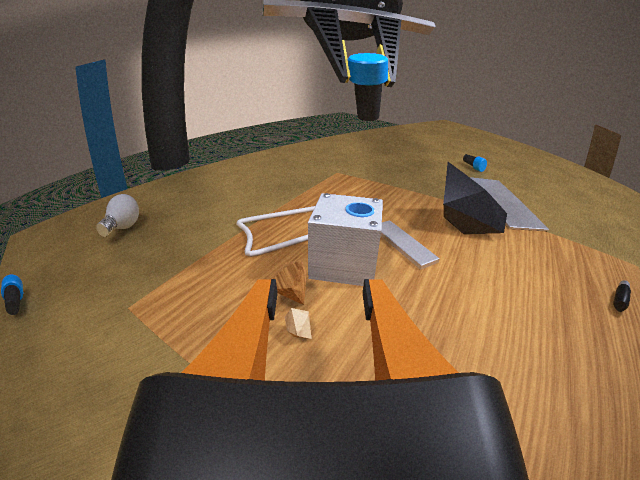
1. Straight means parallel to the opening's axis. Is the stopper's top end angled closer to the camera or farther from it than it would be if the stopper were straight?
It's angled closer to the camera.

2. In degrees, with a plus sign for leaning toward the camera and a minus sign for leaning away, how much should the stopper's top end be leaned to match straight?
-15°

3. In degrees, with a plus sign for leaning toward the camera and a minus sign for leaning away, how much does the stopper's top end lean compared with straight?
+15°

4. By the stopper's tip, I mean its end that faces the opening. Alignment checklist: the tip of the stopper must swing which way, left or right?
left

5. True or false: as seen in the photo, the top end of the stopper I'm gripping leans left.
True
